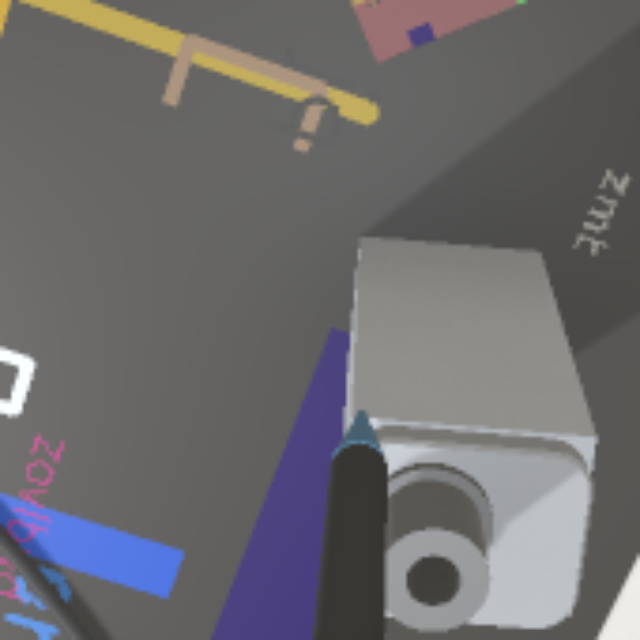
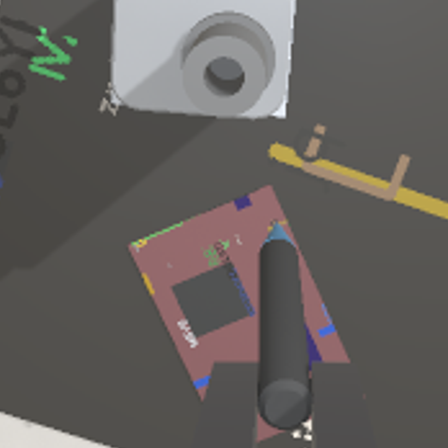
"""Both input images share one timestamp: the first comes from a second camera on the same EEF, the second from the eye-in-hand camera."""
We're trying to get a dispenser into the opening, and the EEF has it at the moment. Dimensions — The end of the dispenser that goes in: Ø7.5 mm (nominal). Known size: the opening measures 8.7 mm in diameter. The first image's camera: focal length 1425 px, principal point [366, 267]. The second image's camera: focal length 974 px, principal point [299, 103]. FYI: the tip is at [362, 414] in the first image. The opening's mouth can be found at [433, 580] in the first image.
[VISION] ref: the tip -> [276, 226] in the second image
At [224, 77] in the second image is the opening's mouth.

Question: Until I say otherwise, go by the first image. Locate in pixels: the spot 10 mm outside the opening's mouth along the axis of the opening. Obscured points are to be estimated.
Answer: [436, 614]

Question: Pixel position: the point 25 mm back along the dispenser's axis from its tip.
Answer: [357, 494]

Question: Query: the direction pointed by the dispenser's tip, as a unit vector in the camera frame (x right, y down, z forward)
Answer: [0.02, -0.31, 0.95]

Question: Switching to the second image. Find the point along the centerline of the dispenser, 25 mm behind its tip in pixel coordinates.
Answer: [279, 270]

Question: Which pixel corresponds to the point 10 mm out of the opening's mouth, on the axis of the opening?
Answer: [221, 87]

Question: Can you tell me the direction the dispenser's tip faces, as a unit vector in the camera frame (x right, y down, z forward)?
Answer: [-0.04, -0.21, 0.98]

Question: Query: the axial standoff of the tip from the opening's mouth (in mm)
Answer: 7.5

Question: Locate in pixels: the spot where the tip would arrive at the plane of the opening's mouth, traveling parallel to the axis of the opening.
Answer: [276, 214]

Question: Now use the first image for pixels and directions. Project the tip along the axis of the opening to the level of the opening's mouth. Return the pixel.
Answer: [362, 395]

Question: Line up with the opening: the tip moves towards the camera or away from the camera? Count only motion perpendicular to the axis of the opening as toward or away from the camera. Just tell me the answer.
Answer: Away

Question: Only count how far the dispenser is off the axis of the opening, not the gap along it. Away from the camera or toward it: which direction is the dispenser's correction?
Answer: Away from the camera.

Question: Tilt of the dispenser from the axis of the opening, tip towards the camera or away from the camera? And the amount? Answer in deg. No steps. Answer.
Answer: 2° towards

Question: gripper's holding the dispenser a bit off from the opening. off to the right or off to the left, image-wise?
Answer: to the left
